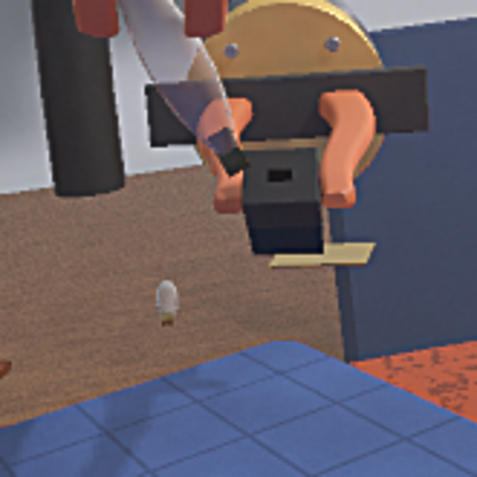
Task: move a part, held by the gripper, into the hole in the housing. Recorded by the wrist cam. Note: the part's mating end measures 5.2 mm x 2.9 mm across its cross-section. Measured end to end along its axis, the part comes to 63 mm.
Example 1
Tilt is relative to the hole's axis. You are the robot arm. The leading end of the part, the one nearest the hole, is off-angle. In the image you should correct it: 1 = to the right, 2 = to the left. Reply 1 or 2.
2
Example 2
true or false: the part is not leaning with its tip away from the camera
true
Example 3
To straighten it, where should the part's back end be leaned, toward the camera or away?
It should be leaned toward the camera.
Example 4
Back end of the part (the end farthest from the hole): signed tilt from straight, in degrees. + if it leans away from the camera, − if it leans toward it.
2°
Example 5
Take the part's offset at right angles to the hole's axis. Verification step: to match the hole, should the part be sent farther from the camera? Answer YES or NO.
NO
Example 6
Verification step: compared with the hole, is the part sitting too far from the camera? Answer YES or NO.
YES
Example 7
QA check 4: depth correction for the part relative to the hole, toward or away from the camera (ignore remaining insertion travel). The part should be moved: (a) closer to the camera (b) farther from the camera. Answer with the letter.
a
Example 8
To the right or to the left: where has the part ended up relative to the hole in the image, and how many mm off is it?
To the left, 8.6 mm
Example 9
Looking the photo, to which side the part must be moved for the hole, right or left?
Right
